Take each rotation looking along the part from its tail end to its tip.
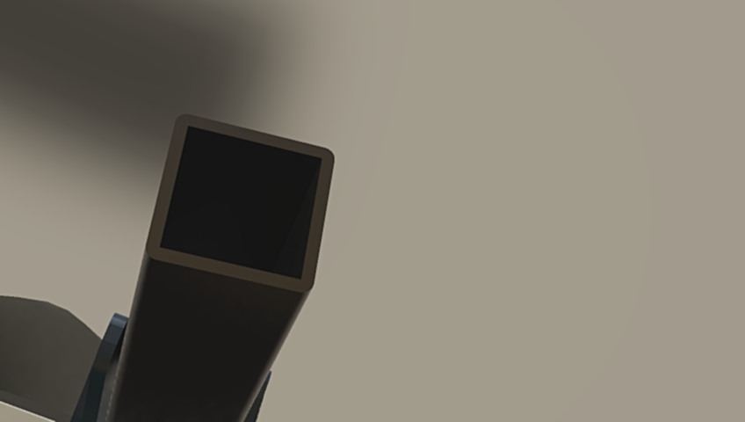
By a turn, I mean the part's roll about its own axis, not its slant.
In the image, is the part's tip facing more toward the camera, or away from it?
Toward

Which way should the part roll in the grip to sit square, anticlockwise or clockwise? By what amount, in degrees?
Anticlockwise, 9.0°
